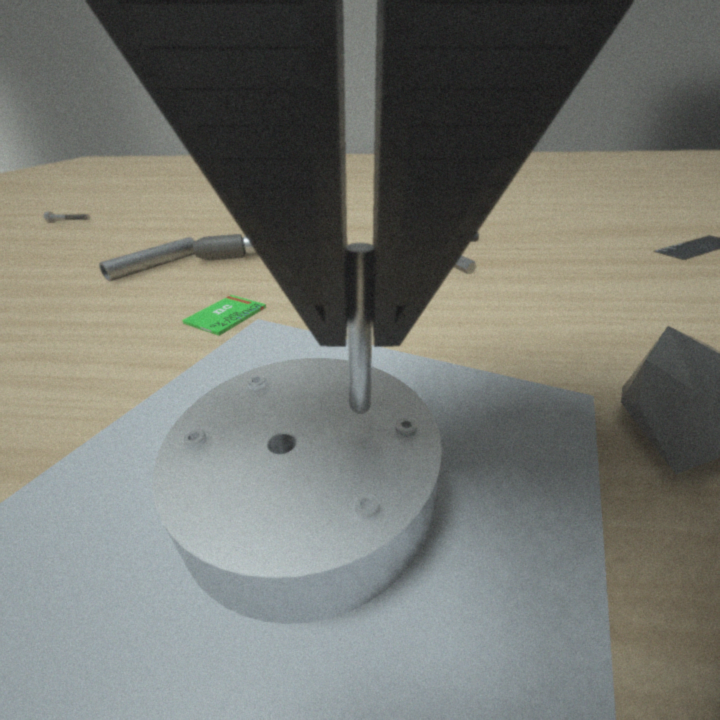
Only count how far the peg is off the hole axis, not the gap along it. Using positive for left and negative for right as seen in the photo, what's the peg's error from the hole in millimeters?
-18.2 mm
